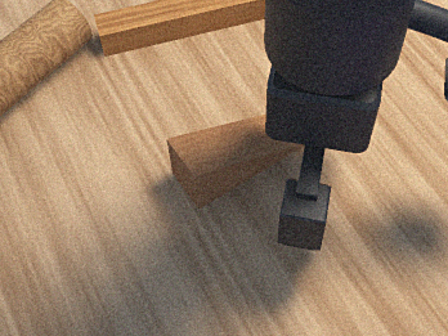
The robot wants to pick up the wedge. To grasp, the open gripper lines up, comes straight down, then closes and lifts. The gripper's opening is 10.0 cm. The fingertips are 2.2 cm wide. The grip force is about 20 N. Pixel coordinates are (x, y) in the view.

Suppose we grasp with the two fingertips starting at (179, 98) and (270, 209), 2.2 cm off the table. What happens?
It's held firmly, and lifts cleanly.
